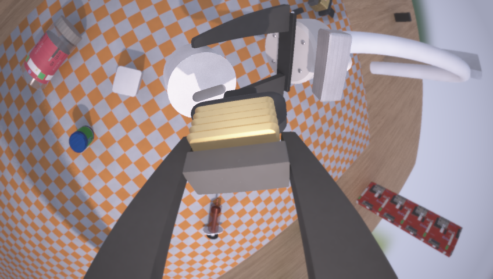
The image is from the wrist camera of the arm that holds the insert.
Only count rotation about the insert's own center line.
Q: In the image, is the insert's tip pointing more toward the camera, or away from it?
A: Away
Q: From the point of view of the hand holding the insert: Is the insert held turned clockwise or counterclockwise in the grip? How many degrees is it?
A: Counterclockwise, 7°
